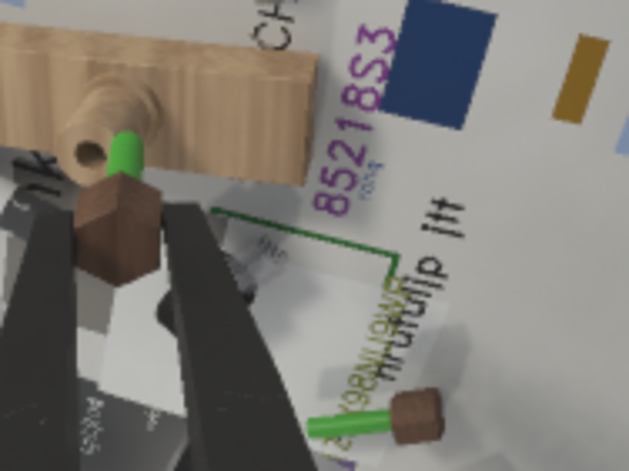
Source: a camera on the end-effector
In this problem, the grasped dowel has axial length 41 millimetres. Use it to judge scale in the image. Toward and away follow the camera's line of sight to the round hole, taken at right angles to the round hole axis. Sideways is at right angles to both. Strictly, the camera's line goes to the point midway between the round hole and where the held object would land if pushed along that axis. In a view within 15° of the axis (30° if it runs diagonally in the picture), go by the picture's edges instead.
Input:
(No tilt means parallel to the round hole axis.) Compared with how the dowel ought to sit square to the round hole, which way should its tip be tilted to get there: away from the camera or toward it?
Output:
Toward it
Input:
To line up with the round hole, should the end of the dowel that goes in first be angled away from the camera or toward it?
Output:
toward
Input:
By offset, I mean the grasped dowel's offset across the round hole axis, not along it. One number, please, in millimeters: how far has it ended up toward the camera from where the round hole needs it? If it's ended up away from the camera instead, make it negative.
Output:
+17.1 mm
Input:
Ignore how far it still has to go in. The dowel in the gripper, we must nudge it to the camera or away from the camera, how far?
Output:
Away from the camera, 17.1 mm.
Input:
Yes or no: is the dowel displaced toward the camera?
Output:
Yes
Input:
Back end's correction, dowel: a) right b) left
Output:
b
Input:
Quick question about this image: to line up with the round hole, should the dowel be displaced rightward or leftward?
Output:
It should be displaced leftward.
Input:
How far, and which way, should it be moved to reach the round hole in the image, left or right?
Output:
5.8 mm left
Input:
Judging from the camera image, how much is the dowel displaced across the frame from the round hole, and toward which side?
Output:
5.8 mm toward the right
